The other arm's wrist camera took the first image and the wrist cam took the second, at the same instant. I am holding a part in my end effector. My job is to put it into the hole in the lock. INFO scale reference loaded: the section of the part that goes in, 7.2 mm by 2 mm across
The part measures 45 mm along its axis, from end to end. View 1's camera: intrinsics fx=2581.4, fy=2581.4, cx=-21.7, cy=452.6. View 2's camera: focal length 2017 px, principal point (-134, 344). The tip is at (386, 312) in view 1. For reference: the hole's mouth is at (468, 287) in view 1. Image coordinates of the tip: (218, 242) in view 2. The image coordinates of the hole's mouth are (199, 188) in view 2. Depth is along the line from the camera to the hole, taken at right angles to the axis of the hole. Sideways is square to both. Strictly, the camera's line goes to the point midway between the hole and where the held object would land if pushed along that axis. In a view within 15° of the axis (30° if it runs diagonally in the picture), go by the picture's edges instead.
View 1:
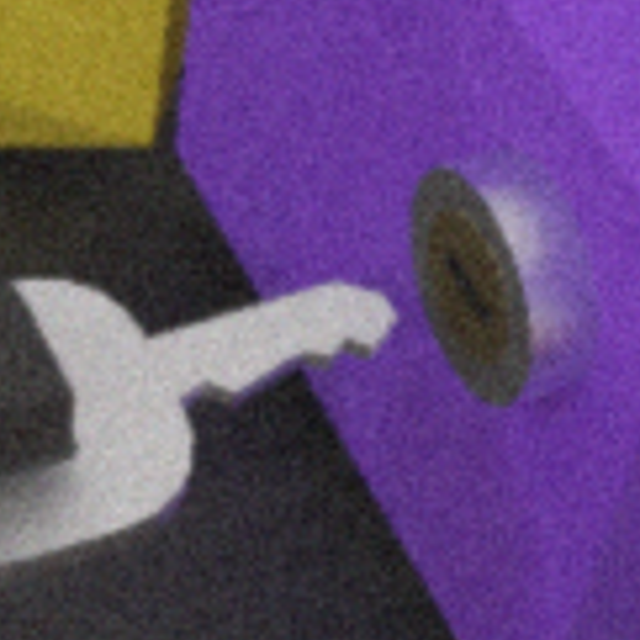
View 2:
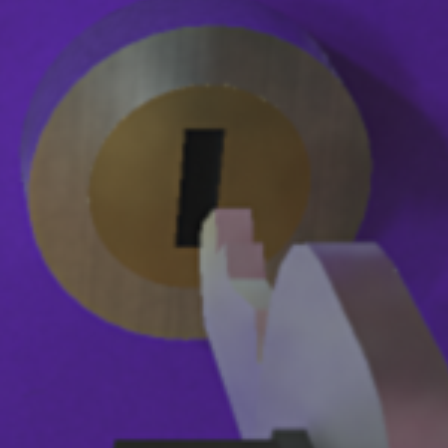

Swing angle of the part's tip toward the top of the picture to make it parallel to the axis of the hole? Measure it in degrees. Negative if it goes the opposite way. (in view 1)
0
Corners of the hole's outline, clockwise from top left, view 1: (448, 244), (492, 312), (487, 331), (444, 262)
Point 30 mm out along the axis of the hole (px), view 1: (130, 391)
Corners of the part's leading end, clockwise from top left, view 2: (202, 224), (237, 224), (234, 259), (199, 259)
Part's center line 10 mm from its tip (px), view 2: (249, 324)
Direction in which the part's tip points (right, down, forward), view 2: [-0.01, -0.47, 0.88]
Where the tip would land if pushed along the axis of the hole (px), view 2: (198, 188)
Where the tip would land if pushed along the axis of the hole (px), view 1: (468, 287)
